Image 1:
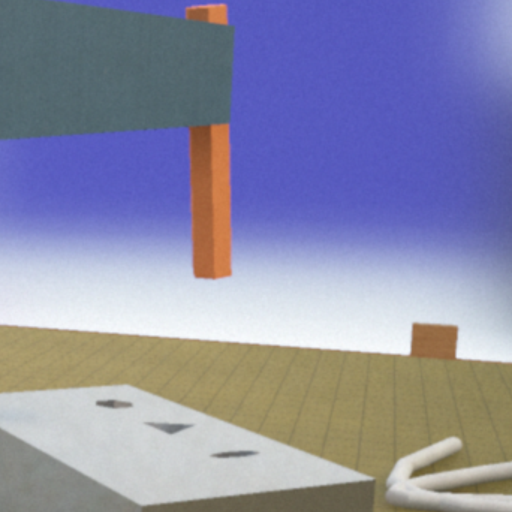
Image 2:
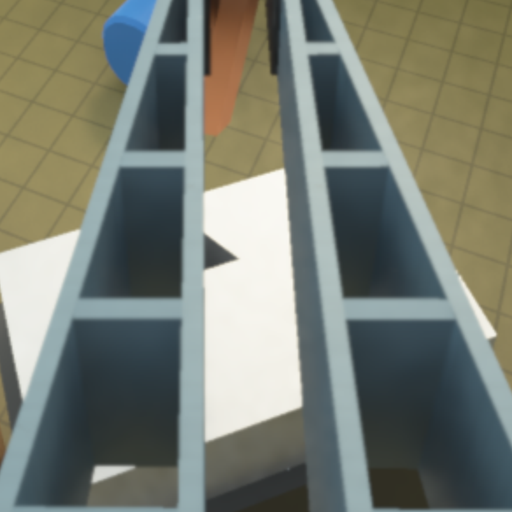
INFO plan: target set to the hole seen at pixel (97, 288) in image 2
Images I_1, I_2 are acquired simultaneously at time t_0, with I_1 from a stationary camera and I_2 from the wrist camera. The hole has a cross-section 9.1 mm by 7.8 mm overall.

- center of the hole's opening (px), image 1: (114, 404)
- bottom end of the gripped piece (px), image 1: (212, 274)
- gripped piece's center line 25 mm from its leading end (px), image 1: (209, 145)
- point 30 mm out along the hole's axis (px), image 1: (119, 264)
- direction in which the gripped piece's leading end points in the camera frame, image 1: [0.08, 0.96, 0.27]
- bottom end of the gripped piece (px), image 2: (208, 117)
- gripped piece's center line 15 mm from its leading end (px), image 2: (219, 65)
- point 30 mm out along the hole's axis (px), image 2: (84, 184)
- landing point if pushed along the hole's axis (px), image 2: (209, 222)
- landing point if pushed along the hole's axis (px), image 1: (204, 427)

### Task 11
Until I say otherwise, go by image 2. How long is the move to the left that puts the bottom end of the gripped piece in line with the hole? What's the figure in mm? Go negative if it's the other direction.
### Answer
22.0

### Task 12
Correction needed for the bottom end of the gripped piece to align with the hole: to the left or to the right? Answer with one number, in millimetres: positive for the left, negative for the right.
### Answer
22.0

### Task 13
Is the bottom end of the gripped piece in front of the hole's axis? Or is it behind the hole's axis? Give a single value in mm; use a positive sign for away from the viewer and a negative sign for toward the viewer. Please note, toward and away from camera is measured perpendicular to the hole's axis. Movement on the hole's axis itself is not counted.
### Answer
12.1

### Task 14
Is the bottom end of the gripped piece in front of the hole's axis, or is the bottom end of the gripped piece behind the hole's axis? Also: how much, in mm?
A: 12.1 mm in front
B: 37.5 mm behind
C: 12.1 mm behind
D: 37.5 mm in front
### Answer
C

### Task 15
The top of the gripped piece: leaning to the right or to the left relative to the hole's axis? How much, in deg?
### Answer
right, 6.8°

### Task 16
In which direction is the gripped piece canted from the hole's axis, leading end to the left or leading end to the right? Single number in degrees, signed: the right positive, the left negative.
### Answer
-6.8

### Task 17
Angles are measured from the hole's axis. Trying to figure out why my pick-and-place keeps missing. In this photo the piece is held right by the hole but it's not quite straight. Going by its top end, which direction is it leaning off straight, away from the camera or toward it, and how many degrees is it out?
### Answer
Toward the camera, 6.8°

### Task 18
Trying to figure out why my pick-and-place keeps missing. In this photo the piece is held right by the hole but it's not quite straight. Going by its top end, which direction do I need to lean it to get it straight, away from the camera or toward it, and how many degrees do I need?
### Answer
Away from the camera, 6.8°
